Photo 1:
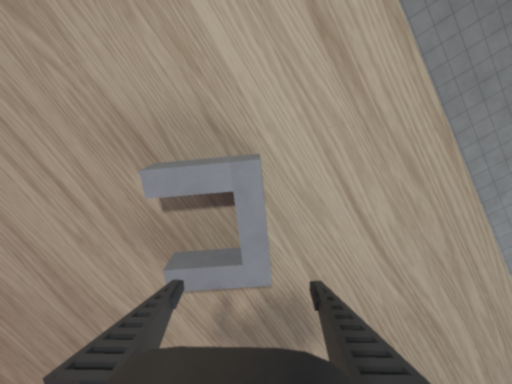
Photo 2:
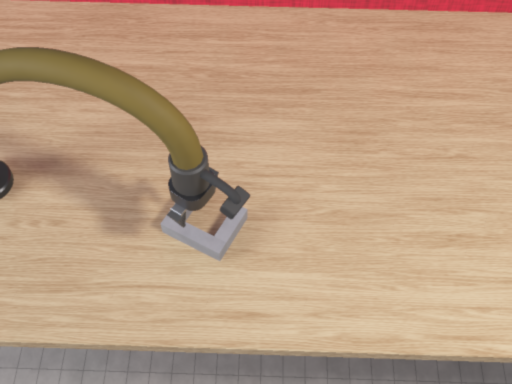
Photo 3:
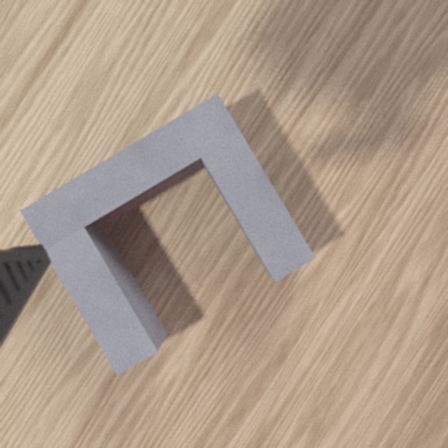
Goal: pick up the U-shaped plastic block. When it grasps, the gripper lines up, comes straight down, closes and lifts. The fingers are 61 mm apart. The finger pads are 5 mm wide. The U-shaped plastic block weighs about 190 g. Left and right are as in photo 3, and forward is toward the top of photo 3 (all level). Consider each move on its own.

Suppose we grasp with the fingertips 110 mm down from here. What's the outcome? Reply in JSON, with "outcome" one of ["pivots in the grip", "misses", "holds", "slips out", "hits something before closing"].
{"outcome": "holds"}

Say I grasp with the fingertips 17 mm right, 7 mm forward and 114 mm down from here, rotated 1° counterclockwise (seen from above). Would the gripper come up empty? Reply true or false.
false

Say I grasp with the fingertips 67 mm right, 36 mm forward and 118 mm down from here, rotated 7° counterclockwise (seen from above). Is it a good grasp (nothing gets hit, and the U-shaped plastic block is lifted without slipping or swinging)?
No.

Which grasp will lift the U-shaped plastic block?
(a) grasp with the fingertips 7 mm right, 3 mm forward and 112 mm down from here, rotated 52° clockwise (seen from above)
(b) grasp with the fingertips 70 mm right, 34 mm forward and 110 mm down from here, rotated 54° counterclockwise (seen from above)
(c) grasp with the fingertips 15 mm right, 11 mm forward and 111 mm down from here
(c)

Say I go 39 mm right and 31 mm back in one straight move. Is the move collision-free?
Yes

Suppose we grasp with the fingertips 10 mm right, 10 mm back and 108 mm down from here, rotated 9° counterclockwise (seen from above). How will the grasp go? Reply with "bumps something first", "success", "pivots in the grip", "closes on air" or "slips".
success

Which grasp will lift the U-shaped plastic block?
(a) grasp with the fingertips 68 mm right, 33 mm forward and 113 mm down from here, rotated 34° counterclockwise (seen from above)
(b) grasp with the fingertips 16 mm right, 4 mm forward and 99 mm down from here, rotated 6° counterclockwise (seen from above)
(b)

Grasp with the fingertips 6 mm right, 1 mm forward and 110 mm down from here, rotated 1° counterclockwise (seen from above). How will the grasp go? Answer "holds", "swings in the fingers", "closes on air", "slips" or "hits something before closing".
holds
